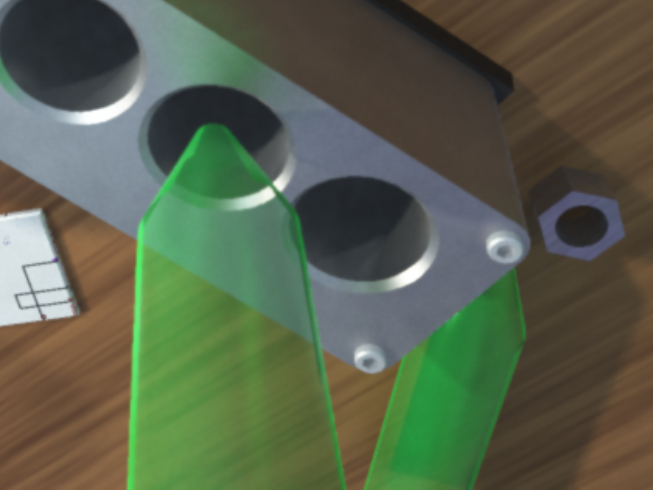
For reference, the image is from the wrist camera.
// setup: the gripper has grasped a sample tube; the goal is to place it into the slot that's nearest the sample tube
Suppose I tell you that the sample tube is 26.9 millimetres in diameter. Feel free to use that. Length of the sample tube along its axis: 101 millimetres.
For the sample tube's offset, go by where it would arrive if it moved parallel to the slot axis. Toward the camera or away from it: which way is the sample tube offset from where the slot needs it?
Toward
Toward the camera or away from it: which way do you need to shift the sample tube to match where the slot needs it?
Away
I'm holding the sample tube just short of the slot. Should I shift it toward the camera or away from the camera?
I should shift it away from the camera.
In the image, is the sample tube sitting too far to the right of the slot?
No
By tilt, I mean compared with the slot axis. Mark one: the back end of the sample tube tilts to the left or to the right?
right
